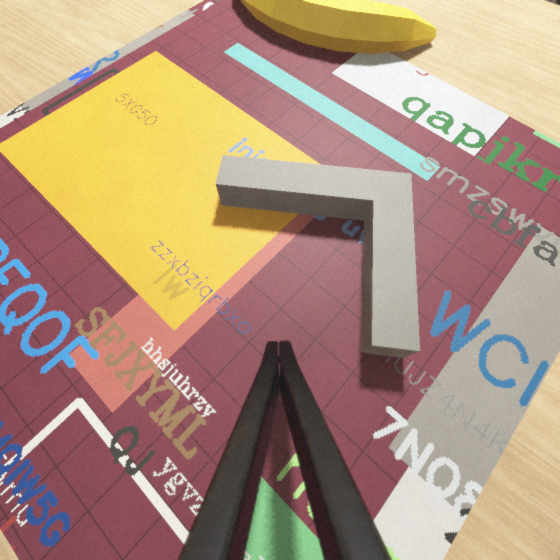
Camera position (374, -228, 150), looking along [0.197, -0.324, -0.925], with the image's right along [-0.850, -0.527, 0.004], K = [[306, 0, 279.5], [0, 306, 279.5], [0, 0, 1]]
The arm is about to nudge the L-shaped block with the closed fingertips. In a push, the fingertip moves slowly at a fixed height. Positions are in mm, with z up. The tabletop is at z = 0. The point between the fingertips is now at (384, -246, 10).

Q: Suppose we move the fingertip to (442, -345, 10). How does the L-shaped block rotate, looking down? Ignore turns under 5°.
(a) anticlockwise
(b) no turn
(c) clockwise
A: c

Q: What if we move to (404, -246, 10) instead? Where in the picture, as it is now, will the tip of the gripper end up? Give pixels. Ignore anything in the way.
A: (242, 333)

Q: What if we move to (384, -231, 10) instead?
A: (261, 385)
